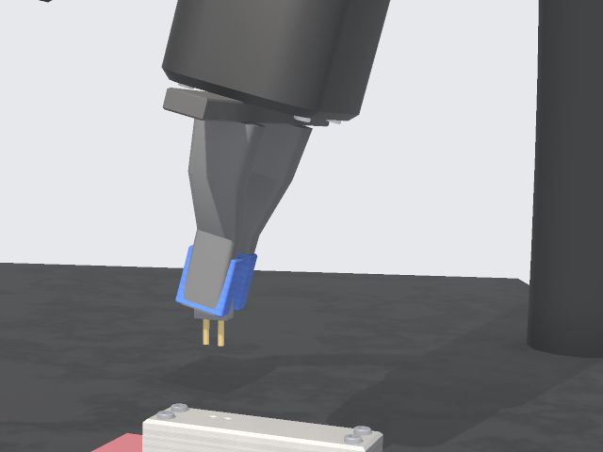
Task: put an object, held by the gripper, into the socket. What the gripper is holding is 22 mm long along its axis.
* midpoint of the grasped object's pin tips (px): (213, 344)
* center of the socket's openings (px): (219, 417)
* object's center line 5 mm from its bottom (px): (213, 329)
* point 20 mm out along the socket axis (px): (221, 357)
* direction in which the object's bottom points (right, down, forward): [-0.02, 0.99, 0.12]
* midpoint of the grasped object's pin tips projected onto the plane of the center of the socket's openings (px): (211, 420)
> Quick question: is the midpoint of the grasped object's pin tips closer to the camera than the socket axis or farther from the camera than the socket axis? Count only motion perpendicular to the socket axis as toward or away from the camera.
closer
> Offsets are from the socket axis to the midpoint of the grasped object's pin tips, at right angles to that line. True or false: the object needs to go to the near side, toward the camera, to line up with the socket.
False
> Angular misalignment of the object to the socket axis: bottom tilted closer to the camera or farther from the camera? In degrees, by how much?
farther, 2°
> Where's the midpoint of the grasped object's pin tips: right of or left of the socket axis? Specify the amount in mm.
left, 3 mm
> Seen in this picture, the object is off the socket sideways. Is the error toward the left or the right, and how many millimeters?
Toward the left, 3 mm
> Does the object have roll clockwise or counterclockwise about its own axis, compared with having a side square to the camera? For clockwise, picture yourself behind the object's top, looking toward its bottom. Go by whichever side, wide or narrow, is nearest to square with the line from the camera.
clockwise
